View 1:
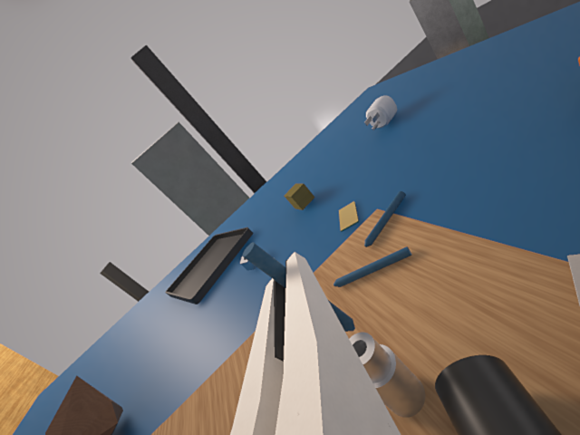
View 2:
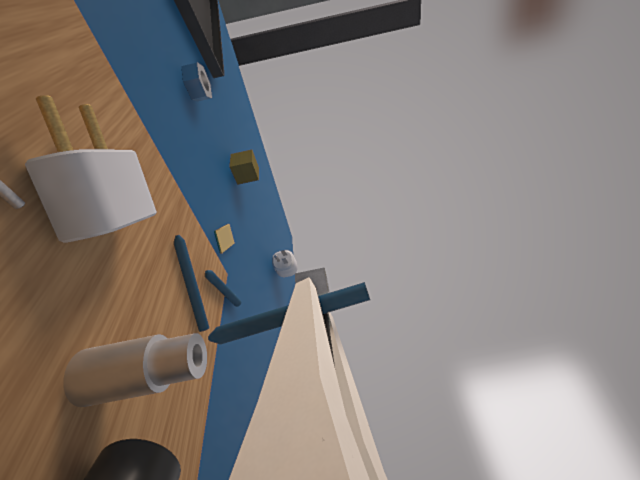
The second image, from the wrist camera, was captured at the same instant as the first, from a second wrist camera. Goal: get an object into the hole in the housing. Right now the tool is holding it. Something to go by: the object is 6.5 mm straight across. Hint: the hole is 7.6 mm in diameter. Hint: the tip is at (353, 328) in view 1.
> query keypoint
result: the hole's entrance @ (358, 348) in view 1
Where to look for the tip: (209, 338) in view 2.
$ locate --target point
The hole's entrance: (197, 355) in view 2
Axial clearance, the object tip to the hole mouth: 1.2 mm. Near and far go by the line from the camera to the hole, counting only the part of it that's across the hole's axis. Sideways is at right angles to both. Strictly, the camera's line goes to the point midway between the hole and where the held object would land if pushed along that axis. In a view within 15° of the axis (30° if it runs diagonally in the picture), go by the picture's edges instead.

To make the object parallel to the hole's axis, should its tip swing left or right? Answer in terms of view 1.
Left
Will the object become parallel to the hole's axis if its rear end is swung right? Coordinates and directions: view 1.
Yes
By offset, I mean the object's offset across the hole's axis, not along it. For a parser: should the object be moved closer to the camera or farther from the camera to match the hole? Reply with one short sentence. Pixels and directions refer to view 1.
It should be moved closer to the camera.
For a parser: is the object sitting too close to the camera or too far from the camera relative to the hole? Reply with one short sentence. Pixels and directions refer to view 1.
It is too far from the camera.
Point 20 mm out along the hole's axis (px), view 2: (255, 344)
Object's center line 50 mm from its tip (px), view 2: (339, 299)
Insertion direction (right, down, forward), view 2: [-0.98, 0.20, 0.03]
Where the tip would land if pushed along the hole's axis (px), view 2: (206, 339)
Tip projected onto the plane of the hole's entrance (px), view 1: (354, 330)
